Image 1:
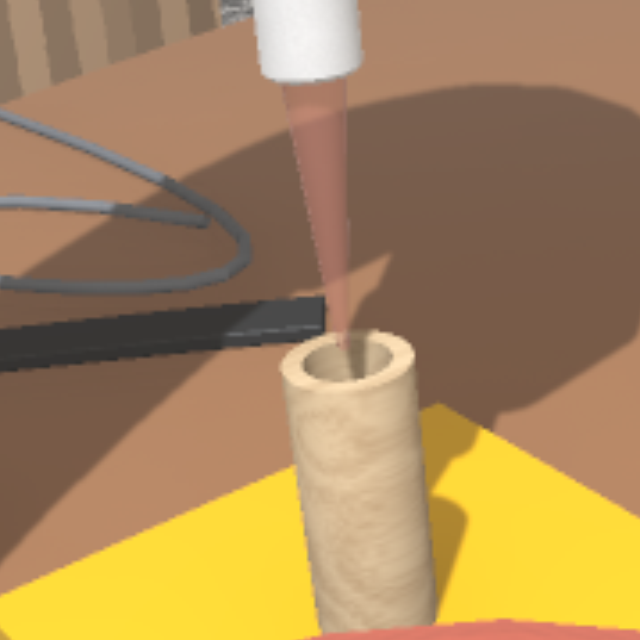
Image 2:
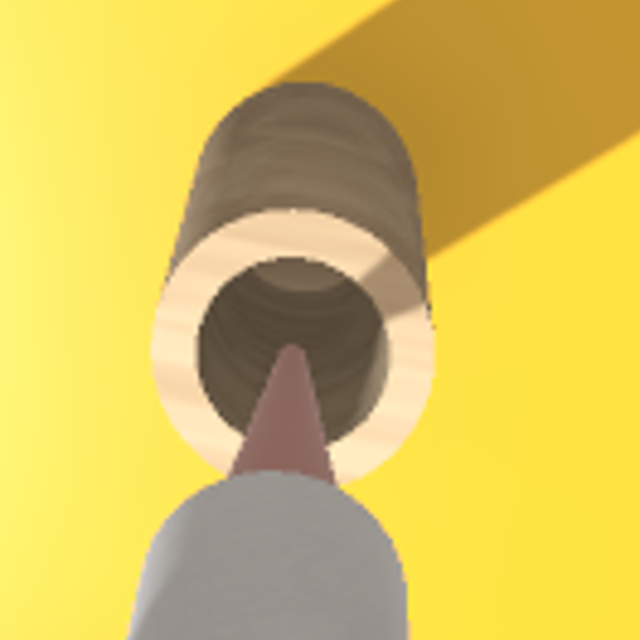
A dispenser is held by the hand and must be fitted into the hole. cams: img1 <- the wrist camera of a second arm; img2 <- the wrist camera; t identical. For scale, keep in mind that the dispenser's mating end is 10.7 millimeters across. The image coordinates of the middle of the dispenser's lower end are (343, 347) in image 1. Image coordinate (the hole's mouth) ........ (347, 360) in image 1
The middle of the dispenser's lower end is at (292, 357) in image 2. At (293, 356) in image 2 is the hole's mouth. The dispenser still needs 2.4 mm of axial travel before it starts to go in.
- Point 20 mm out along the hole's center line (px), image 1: (335, 254)
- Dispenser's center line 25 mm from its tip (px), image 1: (328, 212)
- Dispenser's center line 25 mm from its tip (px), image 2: (284, 461)
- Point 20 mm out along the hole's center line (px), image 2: (286, 436)
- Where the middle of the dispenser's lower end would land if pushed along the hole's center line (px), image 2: (292, 349)
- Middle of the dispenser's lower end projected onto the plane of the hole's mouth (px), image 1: (344, 359)
